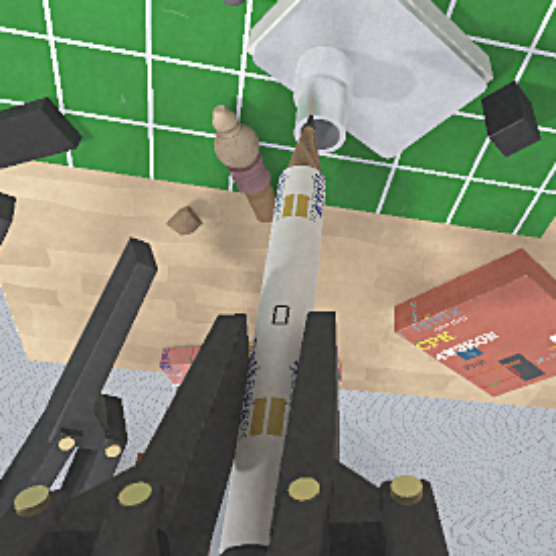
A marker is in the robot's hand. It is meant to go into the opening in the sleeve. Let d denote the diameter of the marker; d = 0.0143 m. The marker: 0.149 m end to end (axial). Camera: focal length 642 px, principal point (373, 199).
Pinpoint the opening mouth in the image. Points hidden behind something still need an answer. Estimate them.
(320, 134)
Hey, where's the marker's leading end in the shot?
(311, 116)
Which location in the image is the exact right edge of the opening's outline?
(340, 136)
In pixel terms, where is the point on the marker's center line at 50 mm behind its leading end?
(296, 229)
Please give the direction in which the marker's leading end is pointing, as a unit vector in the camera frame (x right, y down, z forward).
[0.02, -0.74, 0.68]
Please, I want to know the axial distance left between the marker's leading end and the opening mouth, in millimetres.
9 mm
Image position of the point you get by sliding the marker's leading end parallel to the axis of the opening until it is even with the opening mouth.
(312, 100)
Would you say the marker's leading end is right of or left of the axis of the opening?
left
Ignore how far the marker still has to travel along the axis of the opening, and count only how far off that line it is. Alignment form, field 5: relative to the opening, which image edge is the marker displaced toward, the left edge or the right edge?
Left edge
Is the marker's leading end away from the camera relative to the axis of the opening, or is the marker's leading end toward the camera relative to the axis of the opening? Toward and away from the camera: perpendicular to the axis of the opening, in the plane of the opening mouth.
toward
